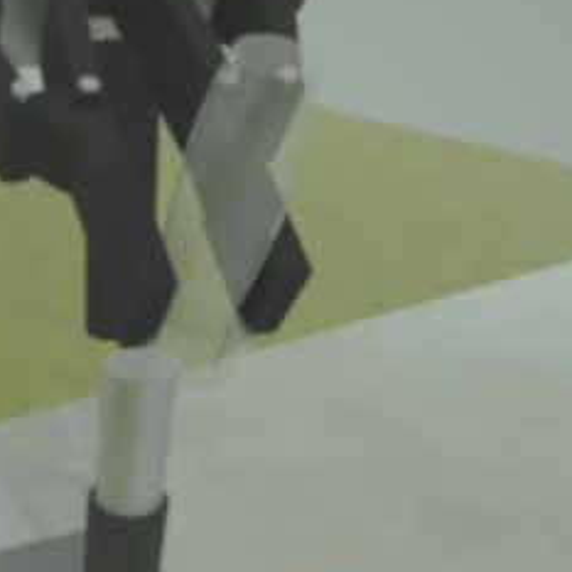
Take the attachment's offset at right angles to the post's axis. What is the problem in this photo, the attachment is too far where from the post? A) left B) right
B
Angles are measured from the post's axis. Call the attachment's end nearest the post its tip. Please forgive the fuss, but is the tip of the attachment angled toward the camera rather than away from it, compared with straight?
No
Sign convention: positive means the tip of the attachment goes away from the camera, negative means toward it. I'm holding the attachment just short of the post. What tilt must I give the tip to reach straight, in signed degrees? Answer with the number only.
-15
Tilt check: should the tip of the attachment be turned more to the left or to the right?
right
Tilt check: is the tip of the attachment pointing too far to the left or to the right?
left
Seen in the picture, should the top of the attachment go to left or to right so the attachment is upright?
left
